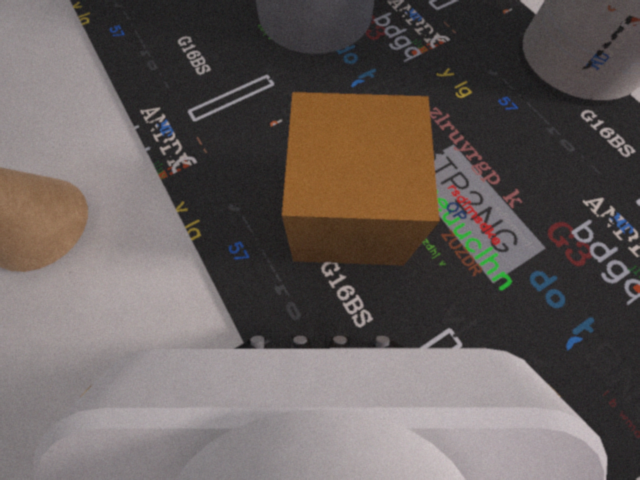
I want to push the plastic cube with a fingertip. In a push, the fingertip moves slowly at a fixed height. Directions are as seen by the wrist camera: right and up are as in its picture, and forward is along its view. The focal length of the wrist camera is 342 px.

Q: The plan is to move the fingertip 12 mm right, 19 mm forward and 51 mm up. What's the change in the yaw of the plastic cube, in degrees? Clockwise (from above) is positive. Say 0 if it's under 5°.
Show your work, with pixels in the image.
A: The push goes from [320, 336] to [346, 218].
In the image, it goes mostly up.
The center of mass is at [353, 187]. Projected to the push's height, it's at [351, 200].
The push's line passes through the center of mass.
Pushing up, through the center of mass, slides it with almost no turn.
Answer: 0
